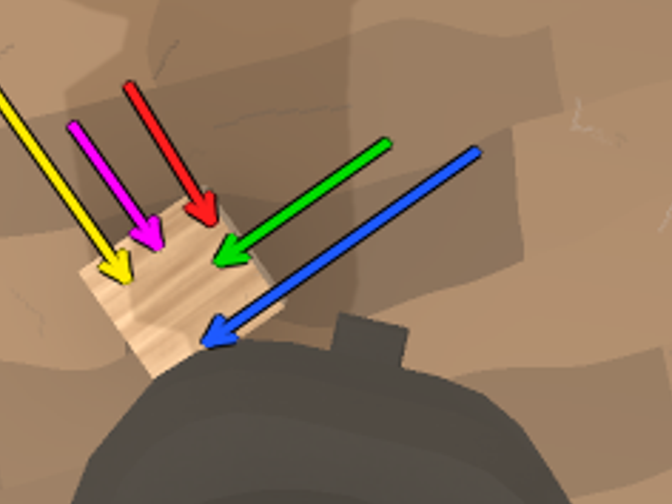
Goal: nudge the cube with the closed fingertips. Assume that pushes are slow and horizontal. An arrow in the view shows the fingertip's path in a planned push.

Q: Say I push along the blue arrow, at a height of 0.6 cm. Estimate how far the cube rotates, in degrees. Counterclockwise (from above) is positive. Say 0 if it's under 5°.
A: -49
